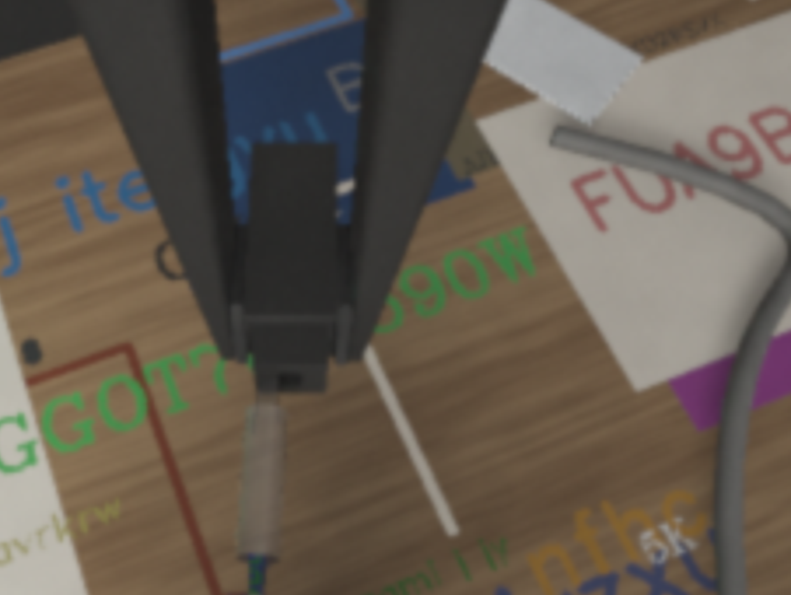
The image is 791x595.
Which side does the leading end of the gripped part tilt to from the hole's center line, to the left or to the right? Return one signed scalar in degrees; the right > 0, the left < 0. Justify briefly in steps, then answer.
Leading end at (268, 381)
30 mm back along its center line: (257, 569)
If it were straight, that would be at (262, 571)
The difference has a component of 5.0 px to the left
At about 6.81 px/mm, that's 5.0 / 6.81 = 0.7 mm
Its rear end leans asin(0.7 / 30) = 1° that way, so its leading end points to the right
So: 1

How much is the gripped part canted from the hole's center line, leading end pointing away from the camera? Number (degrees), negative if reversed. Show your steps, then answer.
If it were straight, the gripped part would be seen about 69° from end-on
It's seen about 66° from end-on
Its rear end leans 69 - 66 = 3° nearer to the camera, so its leading end points further from the camera
So: 3
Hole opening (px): (290, 379)
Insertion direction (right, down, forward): [0.03, -0.92, 0.40]
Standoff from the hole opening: 0.3 mm
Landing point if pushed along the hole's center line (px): (268, 379)
